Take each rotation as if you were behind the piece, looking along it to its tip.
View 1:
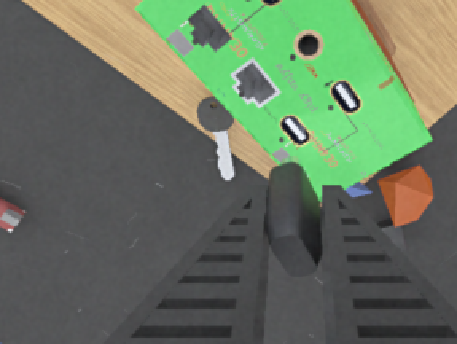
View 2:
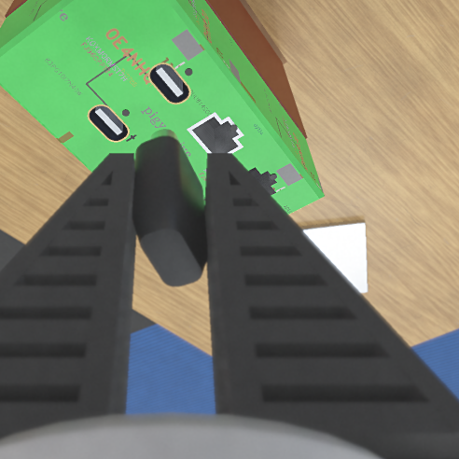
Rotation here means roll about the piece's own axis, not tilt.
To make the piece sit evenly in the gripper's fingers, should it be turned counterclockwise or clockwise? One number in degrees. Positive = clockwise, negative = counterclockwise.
+23
